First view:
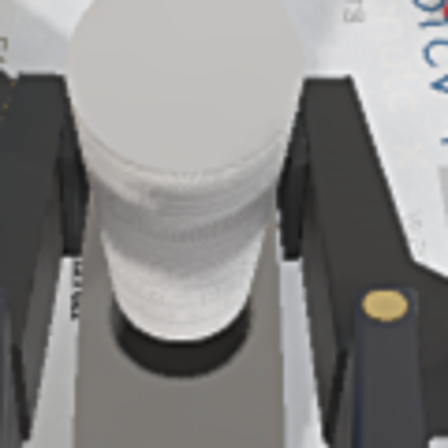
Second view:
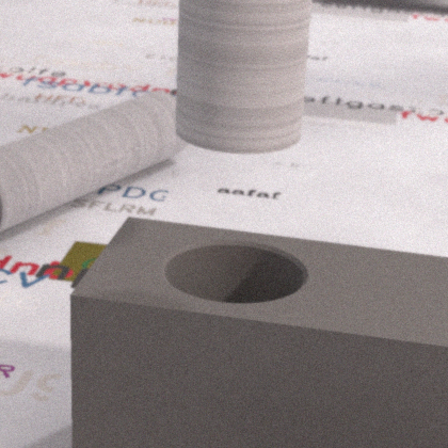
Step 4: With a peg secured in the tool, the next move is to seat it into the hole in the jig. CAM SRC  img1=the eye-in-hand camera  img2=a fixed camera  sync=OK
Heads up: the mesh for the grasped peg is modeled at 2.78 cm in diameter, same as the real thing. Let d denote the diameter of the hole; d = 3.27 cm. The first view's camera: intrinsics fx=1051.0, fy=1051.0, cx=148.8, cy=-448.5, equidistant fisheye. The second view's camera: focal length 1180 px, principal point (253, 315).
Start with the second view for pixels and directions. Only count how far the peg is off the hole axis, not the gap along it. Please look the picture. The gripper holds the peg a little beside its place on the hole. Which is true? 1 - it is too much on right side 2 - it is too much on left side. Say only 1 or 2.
2
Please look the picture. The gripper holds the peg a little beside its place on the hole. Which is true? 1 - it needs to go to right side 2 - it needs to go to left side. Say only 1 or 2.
1
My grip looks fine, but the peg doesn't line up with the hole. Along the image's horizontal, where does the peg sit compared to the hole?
To the left of it.
